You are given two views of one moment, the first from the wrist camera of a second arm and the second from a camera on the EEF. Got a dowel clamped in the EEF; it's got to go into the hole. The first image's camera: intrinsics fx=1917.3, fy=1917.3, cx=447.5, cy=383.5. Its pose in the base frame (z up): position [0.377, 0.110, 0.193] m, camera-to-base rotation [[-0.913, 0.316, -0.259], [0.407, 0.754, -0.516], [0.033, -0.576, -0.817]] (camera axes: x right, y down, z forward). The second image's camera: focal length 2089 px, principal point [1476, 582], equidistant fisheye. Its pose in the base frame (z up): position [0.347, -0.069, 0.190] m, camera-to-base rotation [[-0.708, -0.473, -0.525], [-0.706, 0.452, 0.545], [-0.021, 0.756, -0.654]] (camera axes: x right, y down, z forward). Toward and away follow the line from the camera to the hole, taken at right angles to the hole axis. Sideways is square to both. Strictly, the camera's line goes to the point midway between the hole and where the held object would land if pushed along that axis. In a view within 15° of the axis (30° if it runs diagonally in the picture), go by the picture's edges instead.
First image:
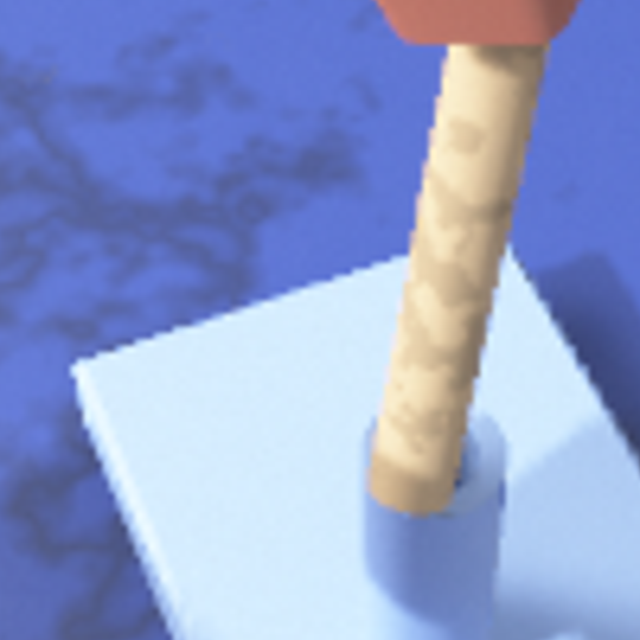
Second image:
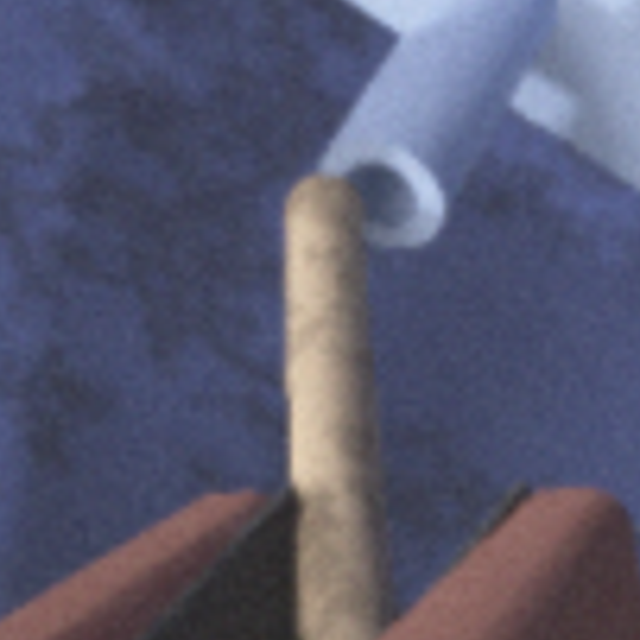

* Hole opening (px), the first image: [434, 454]
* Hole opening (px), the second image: [380, 195]
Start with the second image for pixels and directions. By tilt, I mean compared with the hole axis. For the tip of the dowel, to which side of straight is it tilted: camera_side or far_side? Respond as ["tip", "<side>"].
["tip", "far_side"]
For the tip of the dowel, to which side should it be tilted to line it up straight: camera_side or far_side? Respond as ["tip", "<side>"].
["tip", "camera_side"]
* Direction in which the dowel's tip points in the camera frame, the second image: [-0.43, -0.67, 0.60]
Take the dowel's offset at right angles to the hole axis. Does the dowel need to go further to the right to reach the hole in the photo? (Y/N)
Y
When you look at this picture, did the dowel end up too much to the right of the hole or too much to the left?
left
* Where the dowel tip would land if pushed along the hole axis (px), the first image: [409, 501]
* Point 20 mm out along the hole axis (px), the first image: [443, 271]
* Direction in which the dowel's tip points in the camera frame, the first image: [-0.18, 0.86, 0.48]
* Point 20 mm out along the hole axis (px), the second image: [269, 390]
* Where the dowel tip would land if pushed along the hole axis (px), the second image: [332, 195]
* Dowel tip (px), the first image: [409, 489]
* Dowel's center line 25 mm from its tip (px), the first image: [479, 142]
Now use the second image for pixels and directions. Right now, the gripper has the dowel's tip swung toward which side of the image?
Left
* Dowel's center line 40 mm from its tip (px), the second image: [346, 584]
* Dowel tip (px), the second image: [324, 208]
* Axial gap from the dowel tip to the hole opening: 1.5 mm
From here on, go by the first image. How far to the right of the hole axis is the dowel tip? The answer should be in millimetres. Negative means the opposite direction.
-1.6
